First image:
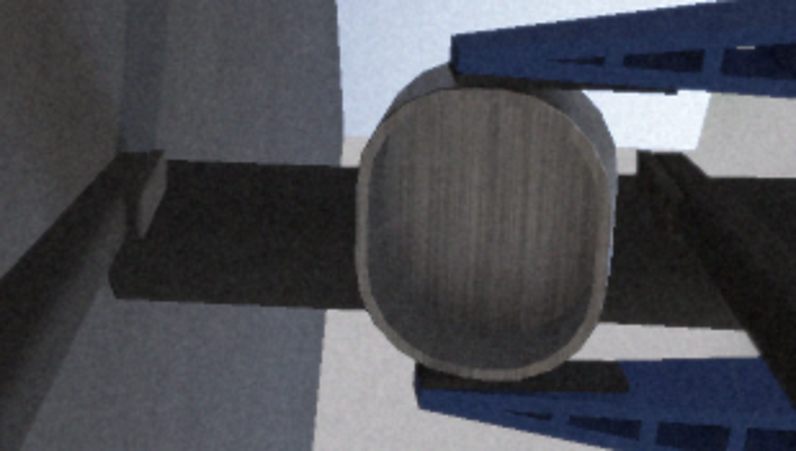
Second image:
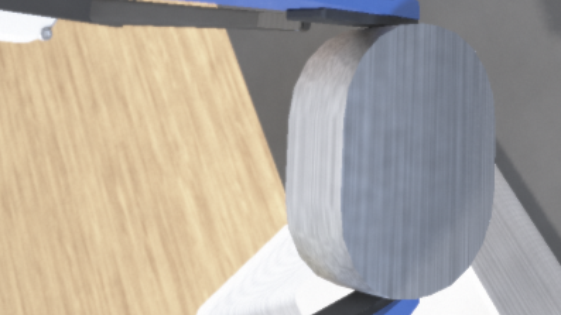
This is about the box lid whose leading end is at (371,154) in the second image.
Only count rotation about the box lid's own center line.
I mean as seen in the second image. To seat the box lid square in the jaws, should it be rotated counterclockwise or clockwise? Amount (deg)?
counterclockwise, 4°
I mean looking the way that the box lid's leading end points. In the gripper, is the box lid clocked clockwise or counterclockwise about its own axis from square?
clockwise
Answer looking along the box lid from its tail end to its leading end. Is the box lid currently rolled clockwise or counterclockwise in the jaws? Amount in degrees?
clockwise, 4°
